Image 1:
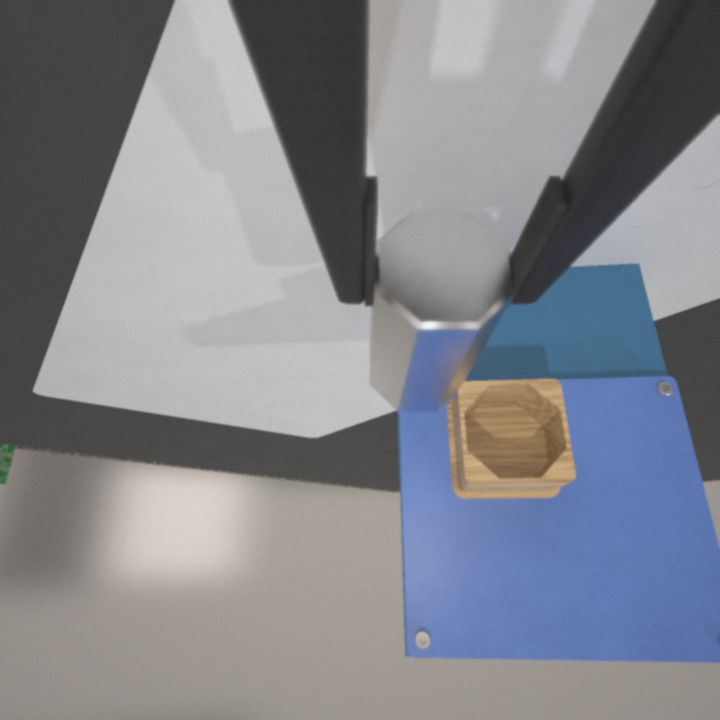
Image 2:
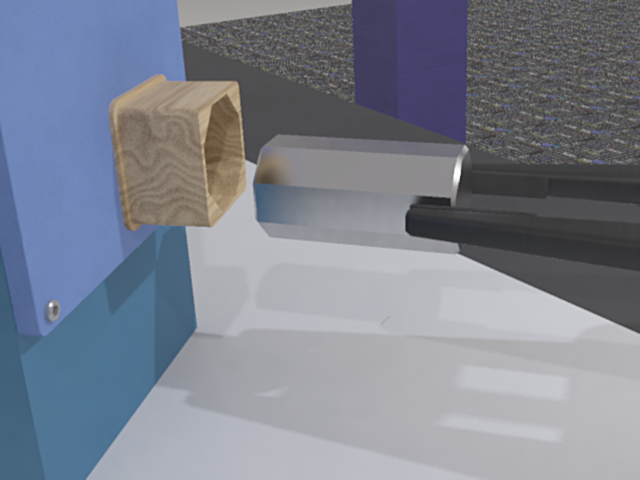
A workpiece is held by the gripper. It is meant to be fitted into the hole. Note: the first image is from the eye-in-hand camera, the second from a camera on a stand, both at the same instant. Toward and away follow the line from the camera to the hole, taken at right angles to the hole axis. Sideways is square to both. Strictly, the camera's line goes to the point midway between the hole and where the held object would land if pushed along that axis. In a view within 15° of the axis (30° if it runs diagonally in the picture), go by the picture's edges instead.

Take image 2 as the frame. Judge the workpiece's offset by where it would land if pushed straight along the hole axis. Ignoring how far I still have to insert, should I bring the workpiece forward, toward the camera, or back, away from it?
I should bring it forward.
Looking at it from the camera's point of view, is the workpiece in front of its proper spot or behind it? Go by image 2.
behind
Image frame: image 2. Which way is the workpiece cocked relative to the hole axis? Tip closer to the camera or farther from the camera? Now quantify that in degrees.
5 degrees farther
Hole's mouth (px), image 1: [514, 429]
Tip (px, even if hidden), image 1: [414, 368]
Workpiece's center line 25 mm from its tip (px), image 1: [423, 338]
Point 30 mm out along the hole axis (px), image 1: [536, 403]
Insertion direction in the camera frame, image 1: [0.09, 0.37, 0.92]
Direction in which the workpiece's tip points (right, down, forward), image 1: [0.00, 0.38, 0.92]
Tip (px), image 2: [270, 185]
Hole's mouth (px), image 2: [224, 152]
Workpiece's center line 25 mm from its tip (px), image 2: [341, 191]
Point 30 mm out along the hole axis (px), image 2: [323, 155]
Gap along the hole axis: 3.2 mm
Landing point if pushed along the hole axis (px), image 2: [261, 185]
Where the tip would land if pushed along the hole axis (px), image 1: [414, 371]
